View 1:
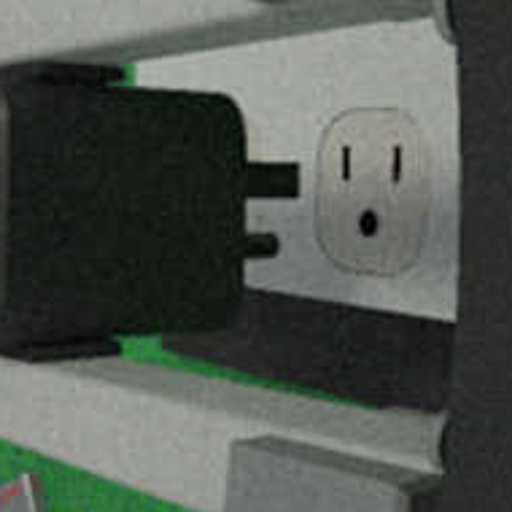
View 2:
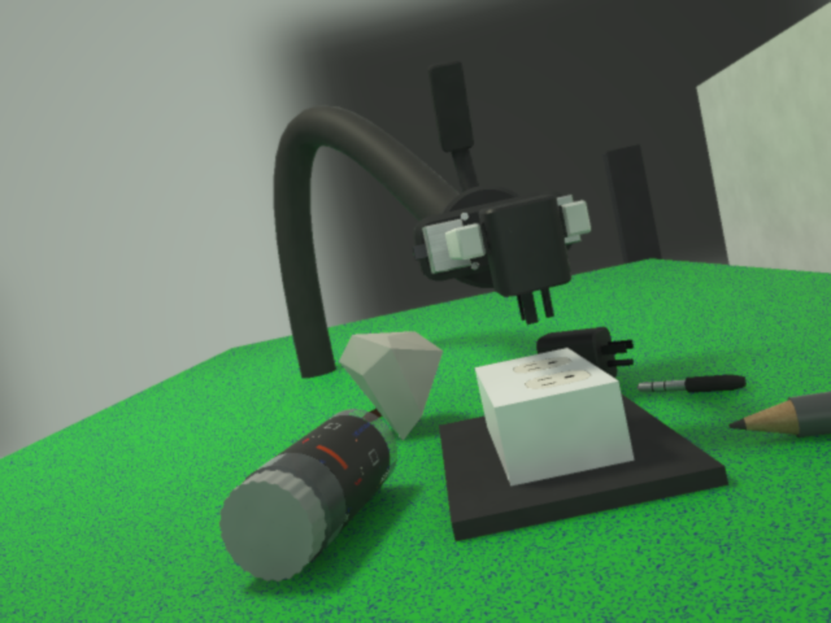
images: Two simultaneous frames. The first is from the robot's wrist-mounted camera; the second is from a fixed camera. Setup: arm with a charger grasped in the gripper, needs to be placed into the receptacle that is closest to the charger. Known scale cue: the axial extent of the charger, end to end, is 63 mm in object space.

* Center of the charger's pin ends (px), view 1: [274, 211]
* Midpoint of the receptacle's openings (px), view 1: [370, 191]
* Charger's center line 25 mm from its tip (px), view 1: [161, 211]
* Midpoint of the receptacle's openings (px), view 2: [541, 364]
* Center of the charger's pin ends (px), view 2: [539, 319]
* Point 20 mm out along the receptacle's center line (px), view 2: [534, 328]
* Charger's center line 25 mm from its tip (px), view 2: [530, 273]
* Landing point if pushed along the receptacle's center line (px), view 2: [548, 364]
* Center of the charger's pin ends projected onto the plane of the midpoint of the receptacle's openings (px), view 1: [359, 208]

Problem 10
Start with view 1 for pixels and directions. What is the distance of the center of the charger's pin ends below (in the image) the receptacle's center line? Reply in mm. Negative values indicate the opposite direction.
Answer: 3.2

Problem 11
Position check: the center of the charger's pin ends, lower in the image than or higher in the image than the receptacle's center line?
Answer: Lower

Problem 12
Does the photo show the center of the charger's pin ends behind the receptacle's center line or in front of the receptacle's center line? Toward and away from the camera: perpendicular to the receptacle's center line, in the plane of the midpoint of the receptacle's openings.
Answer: Behind

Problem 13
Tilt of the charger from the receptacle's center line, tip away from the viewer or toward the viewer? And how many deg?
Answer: 5° toward

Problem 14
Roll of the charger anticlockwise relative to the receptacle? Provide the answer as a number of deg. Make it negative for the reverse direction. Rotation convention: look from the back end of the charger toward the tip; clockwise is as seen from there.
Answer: 3

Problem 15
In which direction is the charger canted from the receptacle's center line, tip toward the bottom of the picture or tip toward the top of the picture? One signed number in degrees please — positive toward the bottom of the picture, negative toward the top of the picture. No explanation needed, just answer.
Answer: 1
